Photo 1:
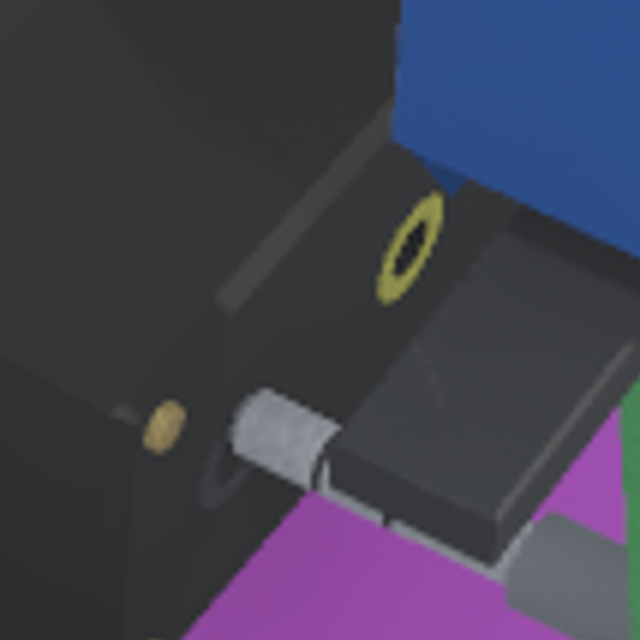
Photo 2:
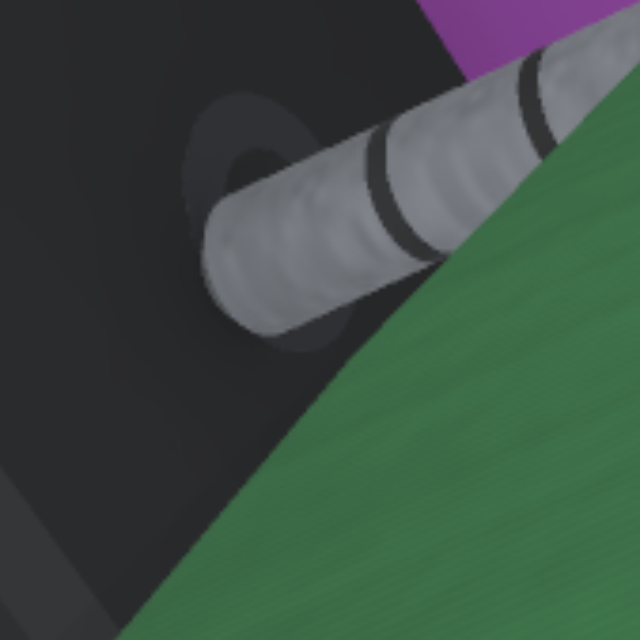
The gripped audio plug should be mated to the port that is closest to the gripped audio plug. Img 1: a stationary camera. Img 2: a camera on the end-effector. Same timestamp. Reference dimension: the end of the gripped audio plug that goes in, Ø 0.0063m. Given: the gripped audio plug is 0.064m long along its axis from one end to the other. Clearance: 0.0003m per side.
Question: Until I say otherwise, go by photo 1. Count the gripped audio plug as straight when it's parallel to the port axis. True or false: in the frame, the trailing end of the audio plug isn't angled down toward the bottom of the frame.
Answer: True
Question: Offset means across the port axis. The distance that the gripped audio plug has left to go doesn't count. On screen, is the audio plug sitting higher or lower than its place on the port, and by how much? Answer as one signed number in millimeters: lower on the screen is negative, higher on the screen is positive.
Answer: +2.8 mm
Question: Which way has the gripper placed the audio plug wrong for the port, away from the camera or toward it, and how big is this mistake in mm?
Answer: Toward the camera, 3.6 mm.
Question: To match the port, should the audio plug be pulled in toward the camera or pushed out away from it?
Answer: Pushed out
